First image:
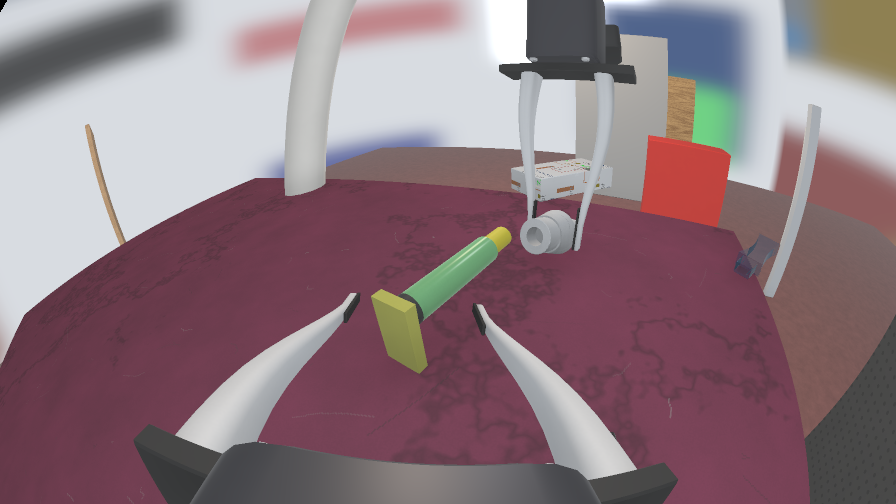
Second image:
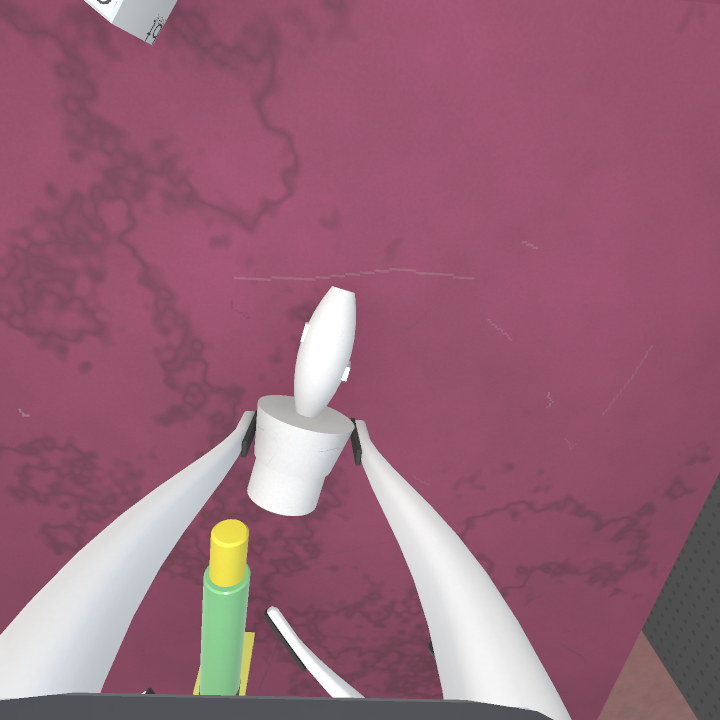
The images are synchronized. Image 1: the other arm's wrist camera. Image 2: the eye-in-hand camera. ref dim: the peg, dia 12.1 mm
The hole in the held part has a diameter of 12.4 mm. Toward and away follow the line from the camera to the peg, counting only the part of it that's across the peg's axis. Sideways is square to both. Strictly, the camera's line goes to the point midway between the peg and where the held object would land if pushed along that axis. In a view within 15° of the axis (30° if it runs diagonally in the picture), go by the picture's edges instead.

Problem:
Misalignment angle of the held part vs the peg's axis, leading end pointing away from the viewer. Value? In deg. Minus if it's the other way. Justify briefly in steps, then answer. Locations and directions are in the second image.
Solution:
If it were straight, the held part would be seen about 48° from end-on
It's seen about 63° from end-on
Its rear end leans 63 - 48 = 15° away from the viewer, so its leading end points toward the viewer
Final answer: -15

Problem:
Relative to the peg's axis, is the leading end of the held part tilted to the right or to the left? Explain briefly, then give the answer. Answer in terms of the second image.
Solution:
Leading end at (282, 496)
50 mm back along its center line: (325, 351)
If it were straight, that would be at (299, 359)
The difference has a component of 28.4 px to the right
At about 3.39 px/mm, that's 28.4 / 3.39 = 8.4 mm
Its rear end leans asin(8.4 / 50) = 10° that way, so its leading end points to the left
Final answer: left

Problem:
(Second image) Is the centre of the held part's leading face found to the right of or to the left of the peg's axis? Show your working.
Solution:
Leading end at (282, 496), peg at (230, 530)
Gap along the axis ≈ 13.5 mm
Pushed straight on, it lands at (278, 527)
Its miss has a component of 47.5 px to the right
Scale that way ≈ 3.06 px/mm
Offset = 47.5 / 3.06 = 15.5 mm
Final answer: right

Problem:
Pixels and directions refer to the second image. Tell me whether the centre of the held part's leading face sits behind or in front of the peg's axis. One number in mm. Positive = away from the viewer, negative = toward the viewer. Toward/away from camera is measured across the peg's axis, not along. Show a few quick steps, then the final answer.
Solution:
The second image: leading end at (282, 496), peg at (230, 530)
The first image: leading end at (534, 236), peg at (503, 235)
Let g be the gap along the axis, d the offset away from the second image's camera, and s the offset to the right in the second image
s ≈ 15.5 mm
In the second image it looks 10.0 mm out along the axis: 0.7 g + 0.72 d - 0.05 s = 10.0
In the first image it looks 15.2 mm out along the axis: 0.62 g - 0.59 d + 0.51 s = 15.2
Solving: g = 13.5 mm, d = 1.8 mm
Final answer: 1.8

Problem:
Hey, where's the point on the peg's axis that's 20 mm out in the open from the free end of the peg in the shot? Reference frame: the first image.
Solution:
(517, 223)

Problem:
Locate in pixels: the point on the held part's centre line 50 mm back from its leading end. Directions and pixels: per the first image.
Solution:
(568, 229)

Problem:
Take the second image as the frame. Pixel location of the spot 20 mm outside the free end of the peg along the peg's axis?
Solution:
(233, 483)

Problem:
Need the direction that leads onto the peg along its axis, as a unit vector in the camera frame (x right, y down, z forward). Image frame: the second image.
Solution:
[-0.17, 0.90, 0.41]

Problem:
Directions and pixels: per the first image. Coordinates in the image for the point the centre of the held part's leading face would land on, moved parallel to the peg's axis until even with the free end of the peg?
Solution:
(525, 245)

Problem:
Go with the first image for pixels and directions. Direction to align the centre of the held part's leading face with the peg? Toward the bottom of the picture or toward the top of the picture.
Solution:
up

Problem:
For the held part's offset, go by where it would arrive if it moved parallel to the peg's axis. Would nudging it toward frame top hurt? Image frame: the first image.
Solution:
No

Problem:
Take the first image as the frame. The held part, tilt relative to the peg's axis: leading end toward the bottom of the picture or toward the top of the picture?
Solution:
up
